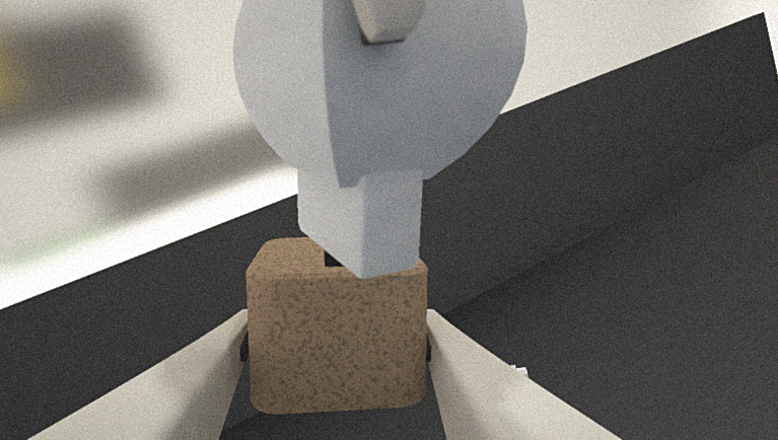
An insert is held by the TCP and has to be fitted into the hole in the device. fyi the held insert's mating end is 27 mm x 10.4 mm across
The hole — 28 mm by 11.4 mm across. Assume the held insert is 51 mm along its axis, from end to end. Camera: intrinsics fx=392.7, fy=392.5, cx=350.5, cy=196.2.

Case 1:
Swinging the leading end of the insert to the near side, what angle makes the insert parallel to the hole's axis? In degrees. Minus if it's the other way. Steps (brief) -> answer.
Leading end at [350, 245]
30 mm back along its center line: [352, 70]
If it were straight, that would be at [349, 74]
The difference has a component of 5.2 px to the near side
At about 1.26 px/mm, that's 5.2 / 1.26 = 4.1 mm
Its rear end leans asin(4.1 / 30) = 8° that way, so its leading end points to the far side
Answer: 8

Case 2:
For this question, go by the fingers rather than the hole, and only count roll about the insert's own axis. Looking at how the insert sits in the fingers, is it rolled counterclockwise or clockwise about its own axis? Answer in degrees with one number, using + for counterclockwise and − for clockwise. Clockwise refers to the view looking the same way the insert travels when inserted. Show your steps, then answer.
Across its leading end, its midline runs from [325, 250] to [374, 241]
Square in the fingers, that would run from [323, 247] to [377, 244]
So it's rolled about 17° counterclockwise
Answer: 17

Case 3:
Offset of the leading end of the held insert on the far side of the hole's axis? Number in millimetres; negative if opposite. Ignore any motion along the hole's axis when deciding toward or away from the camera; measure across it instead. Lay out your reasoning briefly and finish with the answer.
Leading end at [350, 245], hole at [343, 252]
Gap along the axis ≈ 11.8 mm
Pushed straight in, it lands at [351, 309]
Its miss has a component of 53.6 px to the near side
Scale that way ≈ 1.29 px/mm
Offset = 53.6 / 1.29 = 41.6 mm
Answer: -41.6

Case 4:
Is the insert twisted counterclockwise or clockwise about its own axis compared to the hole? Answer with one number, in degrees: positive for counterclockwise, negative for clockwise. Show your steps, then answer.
Across its leading end, its midline runs from [325, 250] to [374, 241]
Matched to the hole, that would run from [323, 246] to [378, 245]
So it's rolled about 23° counterclockwise
Answer: 23

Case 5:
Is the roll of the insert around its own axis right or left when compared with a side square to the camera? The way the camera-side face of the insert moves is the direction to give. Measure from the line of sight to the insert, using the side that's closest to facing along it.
right

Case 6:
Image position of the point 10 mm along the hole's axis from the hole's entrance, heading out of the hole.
[343, 218]

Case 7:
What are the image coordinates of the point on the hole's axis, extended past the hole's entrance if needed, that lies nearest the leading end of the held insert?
[343, 212]
